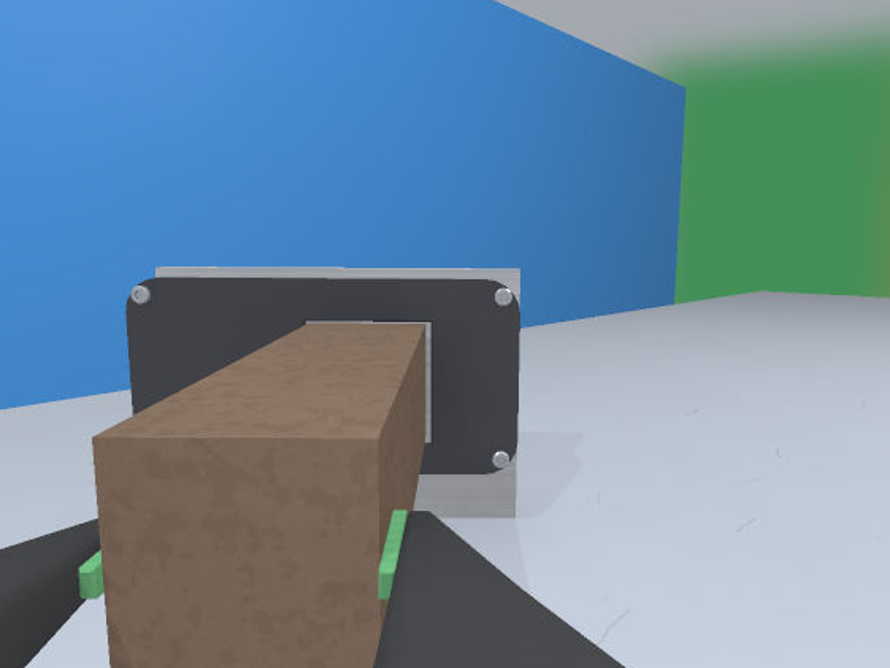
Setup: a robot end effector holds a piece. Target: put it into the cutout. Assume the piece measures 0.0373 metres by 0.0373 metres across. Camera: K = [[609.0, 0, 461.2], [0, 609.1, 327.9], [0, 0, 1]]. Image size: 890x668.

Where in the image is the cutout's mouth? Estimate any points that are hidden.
[368, 383]
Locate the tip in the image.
[368, 380]
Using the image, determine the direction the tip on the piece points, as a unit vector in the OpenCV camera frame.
[-0.01, -0.14, 0.99]
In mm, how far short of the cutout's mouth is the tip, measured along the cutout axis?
0.3 mm
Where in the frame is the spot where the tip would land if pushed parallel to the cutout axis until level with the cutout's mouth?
[368, 380]
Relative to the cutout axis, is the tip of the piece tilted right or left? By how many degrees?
0°
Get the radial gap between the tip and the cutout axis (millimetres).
1.2 mm
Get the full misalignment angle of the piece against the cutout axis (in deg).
0°
